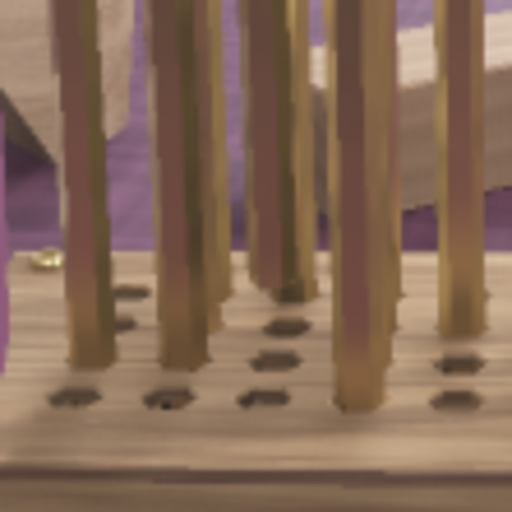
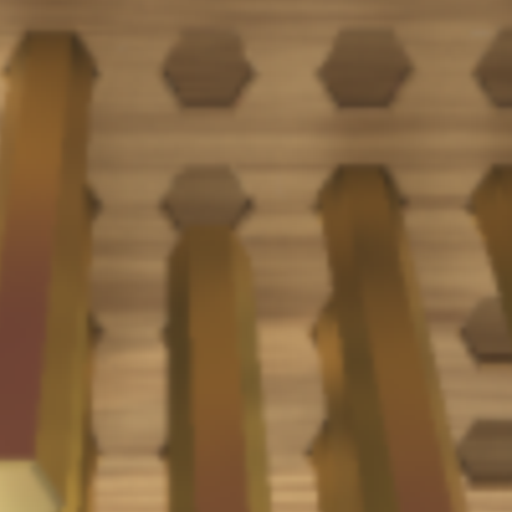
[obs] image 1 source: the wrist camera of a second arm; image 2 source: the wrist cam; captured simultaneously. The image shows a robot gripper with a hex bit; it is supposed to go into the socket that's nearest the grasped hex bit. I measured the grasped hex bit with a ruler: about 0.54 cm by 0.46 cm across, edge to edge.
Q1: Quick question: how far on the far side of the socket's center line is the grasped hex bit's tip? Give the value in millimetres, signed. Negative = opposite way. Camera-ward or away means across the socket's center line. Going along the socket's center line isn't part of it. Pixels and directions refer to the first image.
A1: -0.1

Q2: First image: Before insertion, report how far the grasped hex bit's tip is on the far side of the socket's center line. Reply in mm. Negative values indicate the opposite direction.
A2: -0.1

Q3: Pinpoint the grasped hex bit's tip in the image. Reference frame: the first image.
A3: [272, 283]

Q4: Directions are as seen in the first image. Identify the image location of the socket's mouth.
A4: [275, 360]

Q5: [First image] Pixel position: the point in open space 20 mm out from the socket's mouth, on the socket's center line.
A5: [269, 186]

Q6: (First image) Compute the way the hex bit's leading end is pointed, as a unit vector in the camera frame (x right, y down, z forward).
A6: [0.01, 0.97, 0.24]

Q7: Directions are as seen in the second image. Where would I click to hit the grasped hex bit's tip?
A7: [208, 258]

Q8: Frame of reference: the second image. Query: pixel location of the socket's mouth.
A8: [206, 205]

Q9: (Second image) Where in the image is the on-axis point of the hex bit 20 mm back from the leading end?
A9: [215, 399]

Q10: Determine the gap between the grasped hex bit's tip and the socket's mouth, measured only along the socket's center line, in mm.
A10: 9.0

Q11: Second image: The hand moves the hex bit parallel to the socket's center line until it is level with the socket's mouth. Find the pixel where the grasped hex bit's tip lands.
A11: [205, 203]

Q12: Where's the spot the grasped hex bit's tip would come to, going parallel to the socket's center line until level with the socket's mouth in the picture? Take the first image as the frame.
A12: [275, 360]

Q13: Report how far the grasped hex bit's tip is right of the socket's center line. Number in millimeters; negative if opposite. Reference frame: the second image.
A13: -0.1
